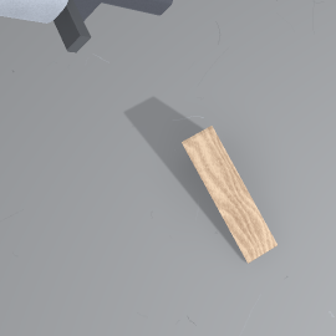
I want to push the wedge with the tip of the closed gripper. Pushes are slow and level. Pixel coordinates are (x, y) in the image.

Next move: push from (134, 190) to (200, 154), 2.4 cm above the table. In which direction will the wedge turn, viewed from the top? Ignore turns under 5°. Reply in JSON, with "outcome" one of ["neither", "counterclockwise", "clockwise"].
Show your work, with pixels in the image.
In the image, it goes mostly right.
The center of mass is at (222, 180). Projected to the push's height, it's at (220, 176).
The push's line passes above the center of mass.
Pushing right, above the center of mass, turns it clockwise.
Answer: {"outcome": "clockwise"}
